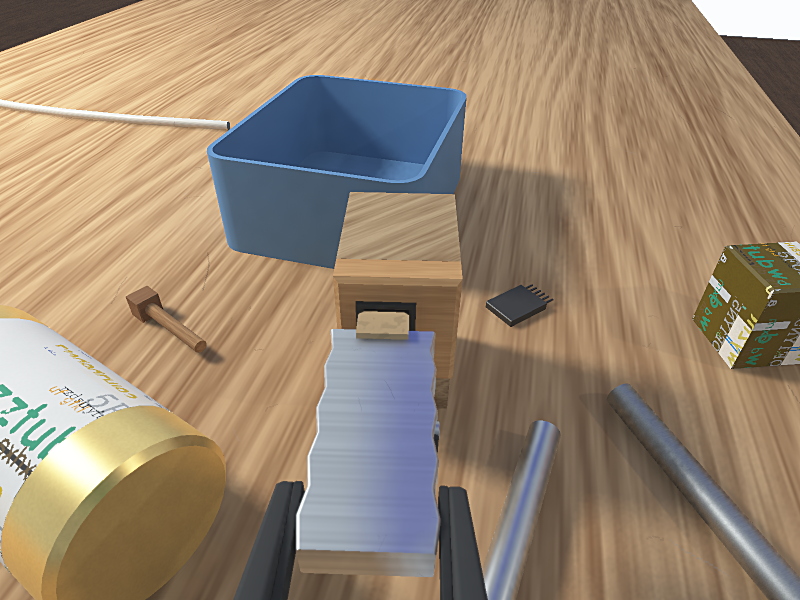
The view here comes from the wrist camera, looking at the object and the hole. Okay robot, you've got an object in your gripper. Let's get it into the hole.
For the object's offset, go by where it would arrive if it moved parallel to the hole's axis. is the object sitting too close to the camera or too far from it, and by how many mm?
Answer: too close to the camera, 10.9 mm
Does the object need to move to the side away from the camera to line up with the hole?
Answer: Yes
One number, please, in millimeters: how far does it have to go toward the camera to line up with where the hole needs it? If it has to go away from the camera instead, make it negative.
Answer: -10.9 mm
